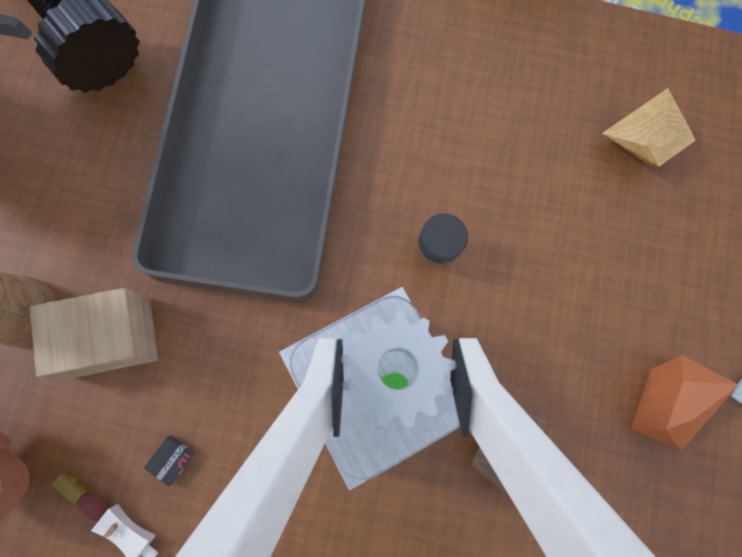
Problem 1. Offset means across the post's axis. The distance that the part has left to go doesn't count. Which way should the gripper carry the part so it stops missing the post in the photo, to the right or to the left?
It should carry it to the right.
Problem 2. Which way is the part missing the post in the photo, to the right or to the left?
It's missing it to the left.
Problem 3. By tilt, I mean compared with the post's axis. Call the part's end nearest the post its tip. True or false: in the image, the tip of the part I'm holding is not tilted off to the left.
True
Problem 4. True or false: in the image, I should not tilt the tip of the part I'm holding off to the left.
False
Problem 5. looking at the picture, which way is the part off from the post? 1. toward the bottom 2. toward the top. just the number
2
